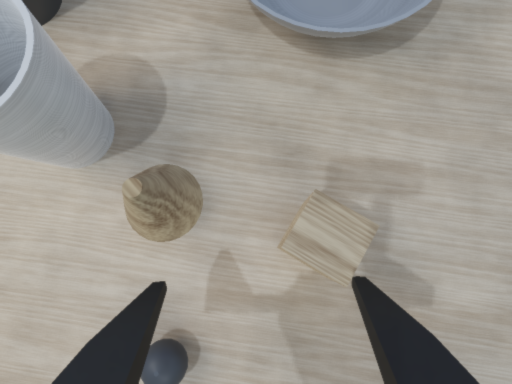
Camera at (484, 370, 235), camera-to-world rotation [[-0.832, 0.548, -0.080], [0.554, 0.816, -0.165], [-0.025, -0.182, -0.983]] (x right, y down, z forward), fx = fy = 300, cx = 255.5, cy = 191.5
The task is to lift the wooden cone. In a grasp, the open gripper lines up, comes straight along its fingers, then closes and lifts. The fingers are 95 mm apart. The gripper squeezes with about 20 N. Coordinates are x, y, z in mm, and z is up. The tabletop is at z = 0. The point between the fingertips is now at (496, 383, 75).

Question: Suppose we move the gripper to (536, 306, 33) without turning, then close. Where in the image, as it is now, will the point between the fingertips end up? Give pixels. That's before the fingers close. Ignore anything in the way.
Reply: (146, 210)

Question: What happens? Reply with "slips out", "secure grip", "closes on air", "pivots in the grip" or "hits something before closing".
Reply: slips out

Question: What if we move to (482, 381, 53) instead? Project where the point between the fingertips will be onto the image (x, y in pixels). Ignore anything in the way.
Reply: (275, 260)

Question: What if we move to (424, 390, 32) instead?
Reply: (354, 222)

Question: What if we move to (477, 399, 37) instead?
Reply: (297, 279)

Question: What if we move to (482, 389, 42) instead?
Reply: (282, 271)

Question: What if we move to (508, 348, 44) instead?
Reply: (211, 238)

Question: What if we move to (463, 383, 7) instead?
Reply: (297, 246)

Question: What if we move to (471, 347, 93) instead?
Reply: (259, 190)
